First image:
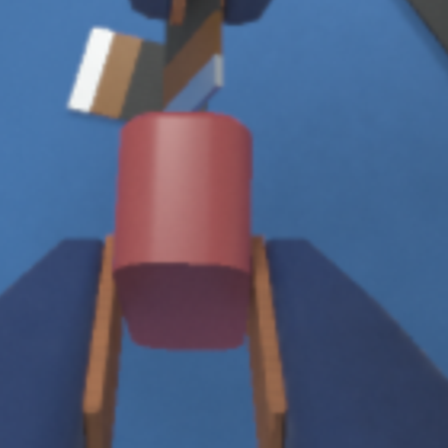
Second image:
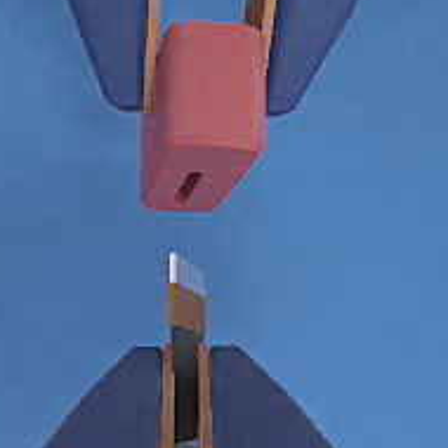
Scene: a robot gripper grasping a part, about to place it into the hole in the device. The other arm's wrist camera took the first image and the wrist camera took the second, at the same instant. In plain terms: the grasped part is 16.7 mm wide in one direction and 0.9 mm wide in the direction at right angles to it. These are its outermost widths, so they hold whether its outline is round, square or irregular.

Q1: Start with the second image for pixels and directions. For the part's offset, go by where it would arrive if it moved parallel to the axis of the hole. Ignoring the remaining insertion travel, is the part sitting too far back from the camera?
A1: Yes.
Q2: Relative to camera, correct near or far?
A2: Near
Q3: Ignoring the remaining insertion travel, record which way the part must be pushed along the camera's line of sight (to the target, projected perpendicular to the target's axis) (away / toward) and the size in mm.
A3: Toward, 2 mm
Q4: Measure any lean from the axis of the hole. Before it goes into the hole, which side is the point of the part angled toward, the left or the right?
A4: It's angled toward the left.
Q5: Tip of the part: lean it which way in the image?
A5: Right
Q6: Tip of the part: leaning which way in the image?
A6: Left
